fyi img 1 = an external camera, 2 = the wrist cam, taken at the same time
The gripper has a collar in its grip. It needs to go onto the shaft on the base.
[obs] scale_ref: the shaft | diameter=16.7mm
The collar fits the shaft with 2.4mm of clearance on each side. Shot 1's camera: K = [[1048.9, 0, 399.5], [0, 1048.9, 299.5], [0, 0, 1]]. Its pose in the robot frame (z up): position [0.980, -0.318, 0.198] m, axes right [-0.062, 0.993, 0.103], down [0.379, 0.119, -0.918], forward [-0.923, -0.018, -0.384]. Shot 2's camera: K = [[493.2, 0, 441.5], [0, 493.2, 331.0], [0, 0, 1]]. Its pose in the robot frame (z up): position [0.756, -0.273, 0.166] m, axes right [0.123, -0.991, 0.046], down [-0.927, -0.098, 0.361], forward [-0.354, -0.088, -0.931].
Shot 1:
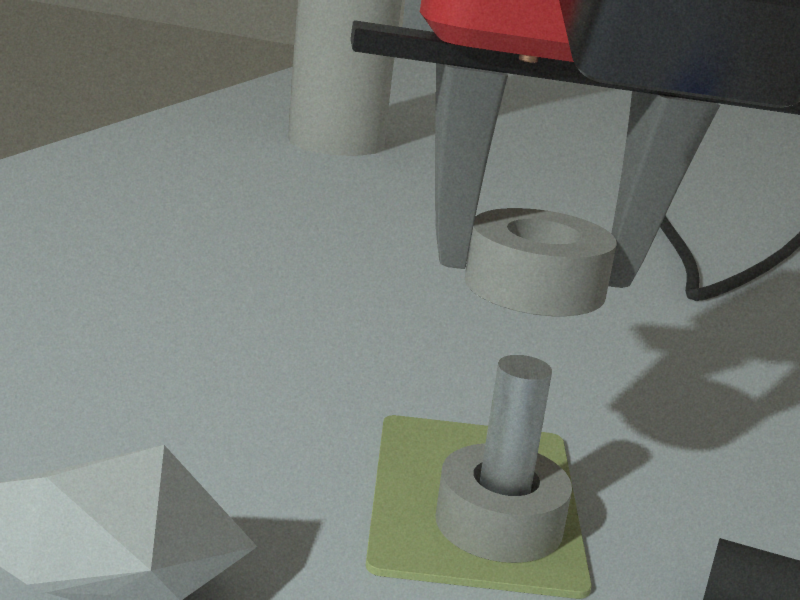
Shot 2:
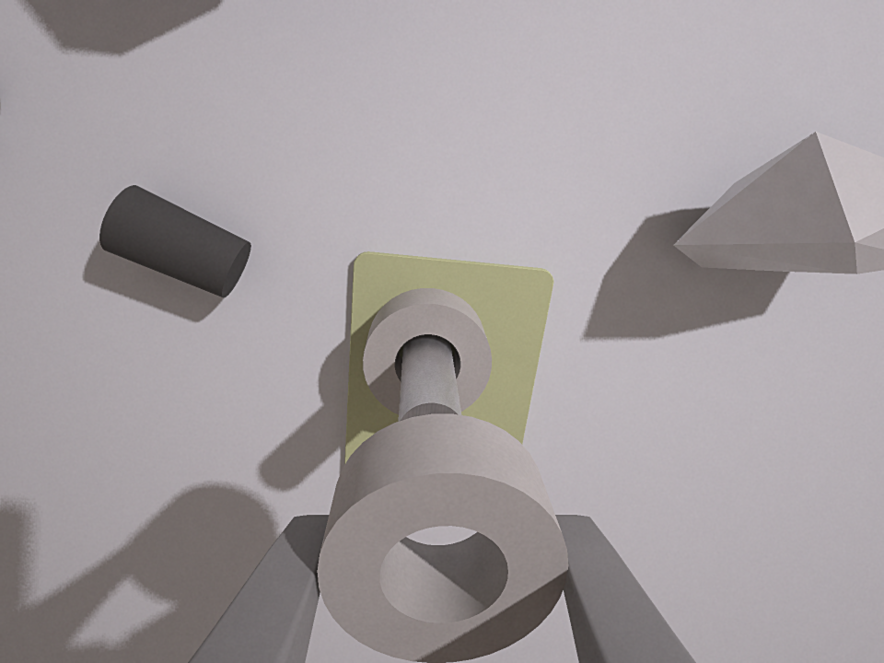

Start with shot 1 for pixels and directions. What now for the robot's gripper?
It's lined up and straight, so slide it straight on.
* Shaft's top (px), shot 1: [525, 366]
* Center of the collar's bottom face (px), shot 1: [534, 287]
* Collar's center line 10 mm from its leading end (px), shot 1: [539, 256]
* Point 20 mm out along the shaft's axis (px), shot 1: [535, 307]
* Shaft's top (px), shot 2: [430, 432]
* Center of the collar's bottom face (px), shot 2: [439, 503]
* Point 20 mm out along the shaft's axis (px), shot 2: [433, 484]
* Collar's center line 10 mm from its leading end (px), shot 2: [442, 541]
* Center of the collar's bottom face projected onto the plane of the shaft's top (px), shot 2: [435, 431]
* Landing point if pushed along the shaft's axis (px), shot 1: [521, 366]
